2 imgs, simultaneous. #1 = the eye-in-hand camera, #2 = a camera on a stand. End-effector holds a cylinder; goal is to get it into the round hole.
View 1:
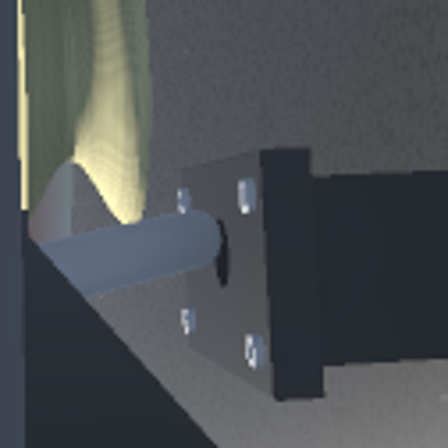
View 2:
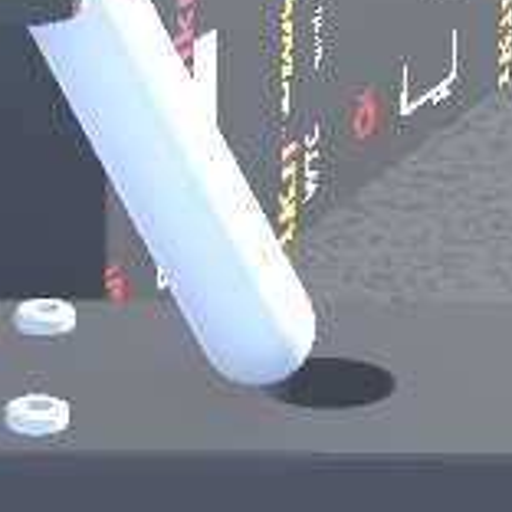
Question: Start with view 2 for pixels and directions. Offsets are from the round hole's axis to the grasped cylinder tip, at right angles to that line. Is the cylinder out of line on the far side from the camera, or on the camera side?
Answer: On the camera side, 3 mm.
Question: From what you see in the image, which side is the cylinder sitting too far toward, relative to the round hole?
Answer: The left
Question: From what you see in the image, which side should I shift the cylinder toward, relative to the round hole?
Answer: The right
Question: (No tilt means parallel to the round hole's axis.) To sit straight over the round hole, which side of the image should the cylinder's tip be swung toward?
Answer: Left
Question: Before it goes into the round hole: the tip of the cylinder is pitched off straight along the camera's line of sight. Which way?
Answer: Toward the lens
